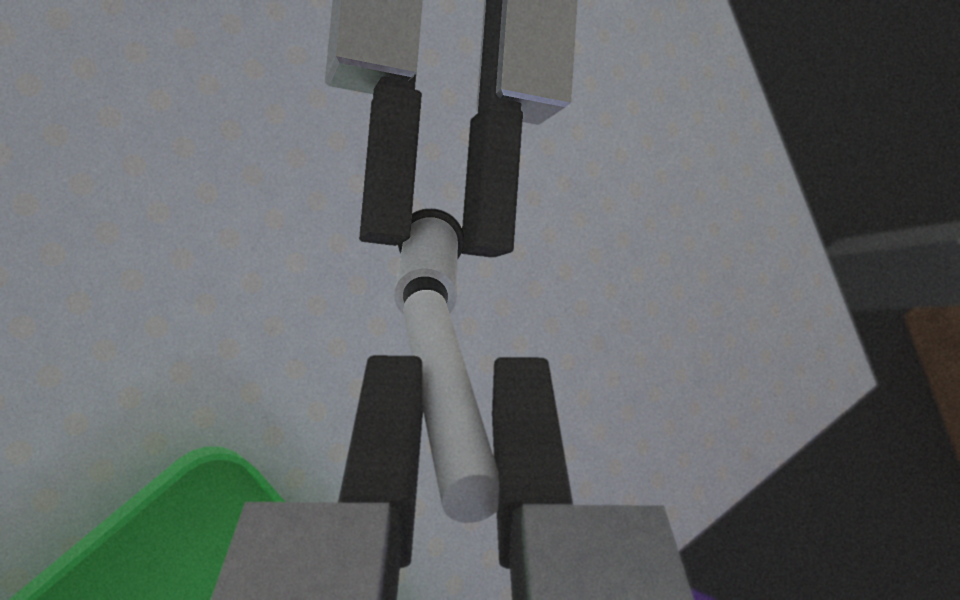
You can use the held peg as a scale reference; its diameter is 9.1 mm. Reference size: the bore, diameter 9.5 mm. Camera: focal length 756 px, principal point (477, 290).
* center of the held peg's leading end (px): (425, 309)
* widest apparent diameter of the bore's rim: 45 px
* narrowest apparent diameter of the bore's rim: 39 px
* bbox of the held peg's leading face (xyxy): [403, 289, 446, 328]
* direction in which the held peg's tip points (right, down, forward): [-0.18, -0.47, 0.87]
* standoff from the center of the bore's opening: 2.7 mm
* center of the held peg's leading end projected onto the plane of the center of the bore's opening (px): (425, 302)
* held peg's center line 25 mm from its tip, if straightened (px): (418, 378)
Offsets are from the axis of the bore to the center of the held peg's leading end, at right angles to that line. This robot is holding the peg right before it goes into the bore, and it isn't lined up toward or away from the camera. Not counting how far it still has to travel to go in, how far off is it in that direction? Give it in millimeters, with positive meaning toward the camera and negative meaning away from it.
-1.5 mm
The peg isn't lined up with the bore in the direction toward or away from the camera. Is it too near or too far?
Too far
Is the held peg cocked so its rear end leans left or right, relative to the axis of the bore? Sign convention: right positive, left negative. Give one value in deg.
10
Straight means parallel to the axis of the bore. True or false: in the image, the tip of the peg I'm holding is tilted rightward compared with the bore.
False
